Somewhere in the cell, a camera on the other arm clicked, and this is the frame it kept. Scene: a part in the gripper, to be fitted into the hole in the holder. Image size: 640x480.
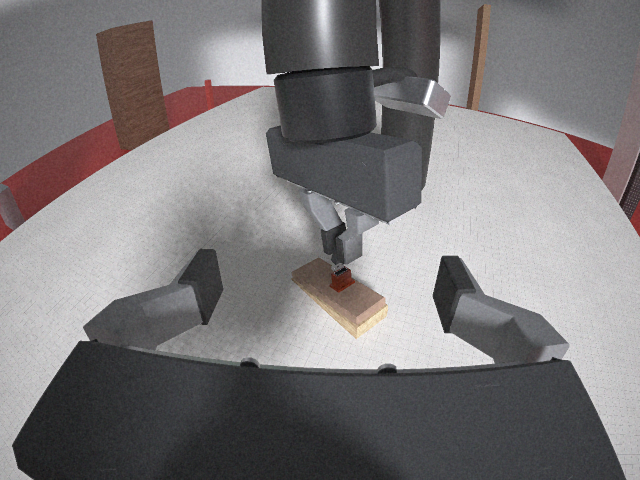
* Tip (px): [337, 267]
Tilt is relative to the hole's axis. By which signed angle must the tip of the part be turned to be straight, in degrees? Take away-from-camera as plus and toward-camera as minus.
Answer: -15.7°
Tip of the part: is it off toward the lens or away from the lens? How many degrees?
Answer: Away from the lens, 15.7°
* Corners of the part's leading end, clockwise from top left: [330, 268], [340, 263], [343, 266], [333, 272]
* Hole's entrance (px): [341, 271]
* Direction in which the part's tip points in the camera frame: [-0.15, 0.69, 0.71]
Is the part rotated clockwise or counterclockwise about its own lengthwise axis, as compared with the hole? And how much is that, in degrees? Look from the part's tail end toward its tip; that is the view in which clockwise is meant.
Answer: Unclear from this view: probably between 20.0° clockwise and 11.0° counterclockwise. A closer look or another angle would help.
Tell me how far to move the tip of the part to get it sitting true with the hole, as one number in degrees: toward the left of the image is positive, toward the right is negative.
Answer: -14.7°
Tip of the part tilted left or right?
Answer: Left
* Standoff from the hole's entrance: 3.5 mm
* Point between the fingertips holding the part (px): [342, 253]
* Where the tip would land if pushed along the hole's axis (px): [337, 270]
